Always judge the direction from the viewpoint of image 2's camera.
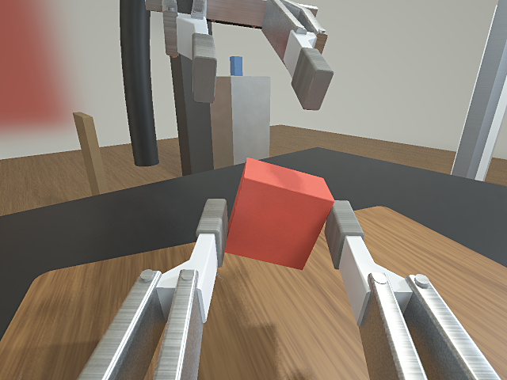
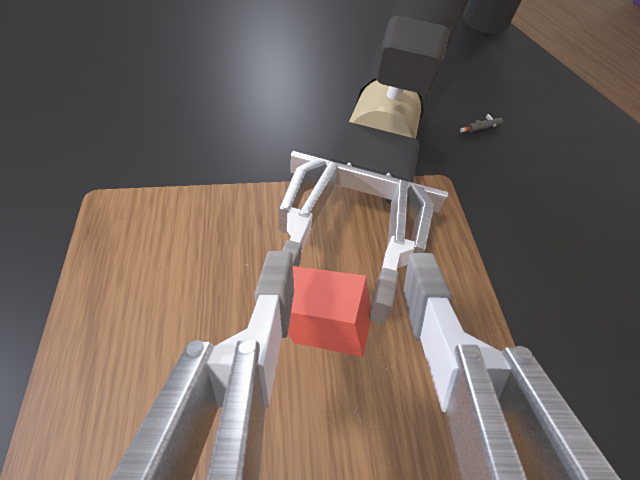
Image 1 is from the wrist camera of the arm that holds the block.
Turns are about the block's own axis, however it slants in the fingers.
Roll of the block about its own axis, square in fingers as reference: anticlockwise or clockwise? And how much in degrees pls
16° anticlockwise
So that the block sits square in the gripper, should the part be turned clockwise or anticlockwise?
clockwise
